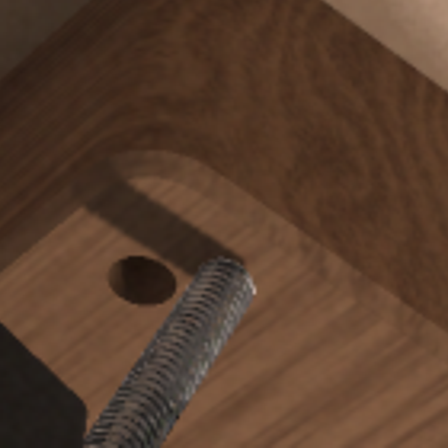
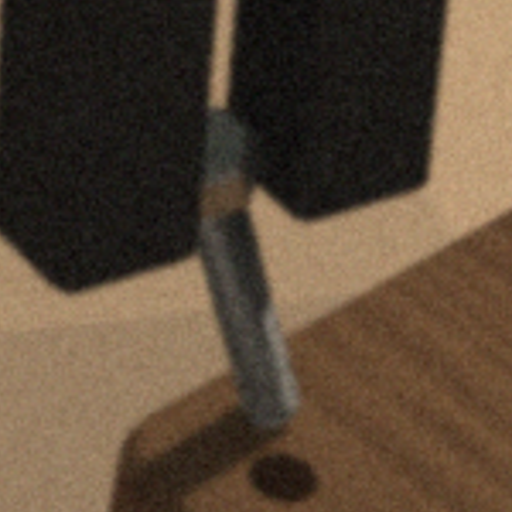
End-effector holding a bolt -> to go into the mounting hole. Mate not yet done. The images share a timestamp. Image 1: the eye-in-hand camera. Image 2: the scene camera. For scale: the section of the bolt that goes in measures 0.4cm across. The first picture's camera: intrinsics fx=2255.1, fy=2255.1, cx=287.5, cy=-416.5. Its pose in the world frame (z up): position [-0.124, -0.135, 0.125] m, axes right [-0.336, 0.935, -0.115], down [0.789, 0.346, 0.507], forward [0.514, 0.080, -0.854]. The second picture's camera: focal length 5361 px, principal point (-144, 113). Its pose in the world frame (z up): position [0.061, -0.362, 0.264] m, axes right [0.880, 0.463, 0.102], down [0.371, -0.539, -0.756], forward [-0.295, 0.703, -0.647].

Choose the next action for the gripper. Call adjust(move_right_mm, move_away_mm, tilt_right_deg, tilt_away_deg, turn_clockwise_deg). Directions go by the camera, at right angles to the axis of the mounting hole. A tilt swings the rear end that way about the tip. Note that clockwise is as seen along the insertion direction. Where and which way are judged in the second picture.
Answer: adjust(1.8, -5.7, 16, 13, 0)
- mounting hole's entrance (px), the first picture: (142, 281)
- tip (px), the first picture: (227, 283)
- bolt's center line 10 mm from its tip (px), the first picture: (173, 365)
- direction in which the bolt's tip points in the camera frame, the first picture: [0.30, -0.21, 0.93]
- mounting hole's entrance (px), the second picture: (283, 477)
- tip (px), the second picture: (270, 405)
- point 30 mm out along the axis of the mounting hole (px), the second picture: (358, 130)
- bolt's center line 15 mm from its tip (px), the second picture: (233, 266)
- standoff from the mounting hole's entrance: 0.8 mm
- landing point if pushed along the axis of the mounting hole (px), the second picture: (269, 414)
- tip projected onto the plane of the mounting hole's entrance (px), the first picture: (228, 274)
